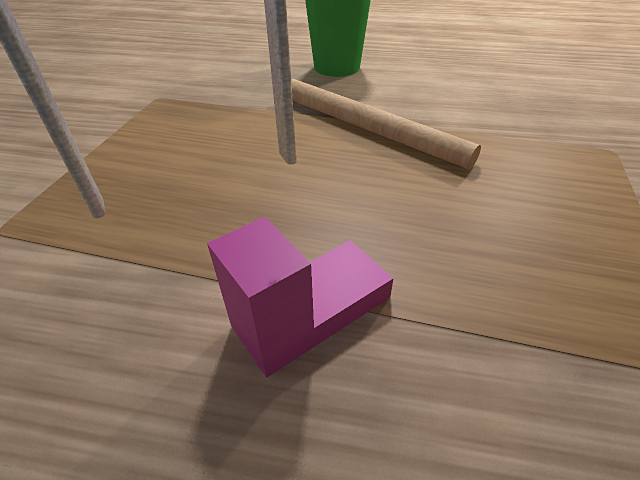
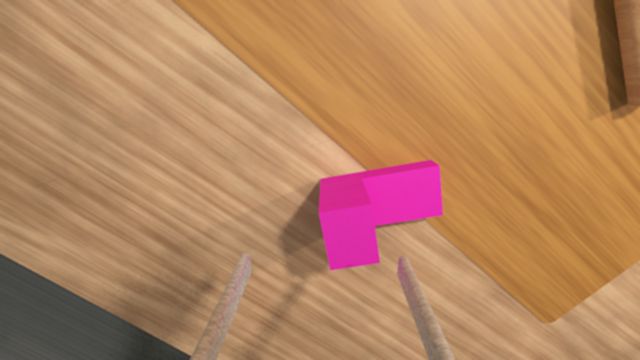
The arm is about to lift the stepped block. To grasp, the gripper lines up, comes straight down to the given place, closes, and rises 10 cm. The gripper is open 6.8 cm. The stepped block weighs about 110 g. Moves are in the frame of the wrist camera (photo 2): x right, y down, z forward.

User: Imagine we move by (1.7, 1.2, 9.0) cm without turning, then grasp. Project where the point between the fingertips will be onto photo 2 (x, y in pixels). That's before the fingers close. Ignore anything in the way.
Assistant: (344, 248)

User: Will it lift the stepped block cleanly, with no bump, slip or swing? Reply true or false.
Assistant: false

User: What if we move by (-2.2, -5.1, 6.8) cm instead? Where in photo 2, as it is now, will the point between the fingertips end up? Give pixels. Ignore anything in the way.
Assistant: (290, 163)

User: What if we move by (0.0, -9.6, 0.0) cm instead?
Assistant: (323, 57)

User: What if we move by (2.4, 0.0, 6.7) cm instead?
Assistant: (358, 237)

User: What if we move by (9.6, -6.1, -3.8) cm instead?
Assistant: (611, 117)
